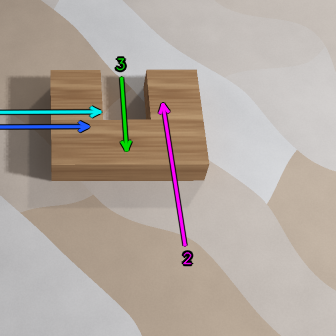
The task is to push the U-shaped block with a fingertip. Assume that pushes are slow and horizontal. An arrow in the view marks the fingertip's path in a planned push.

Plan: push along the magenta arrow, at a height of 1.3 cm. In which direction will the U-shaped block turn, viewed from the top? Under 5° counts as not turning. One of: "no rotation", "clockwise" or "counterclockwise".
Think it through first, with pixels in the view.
The push goes from (184, 244) to (163, 104).
In the view, it goes mostly up.
The center of mass is at (125, 128). Projected to the push's height, it's at (126, 124).
The push's line passes right of the center of mass.
Pushing up, right of the center of mass, turns it counterclockwise.
Answer: counterclockwise
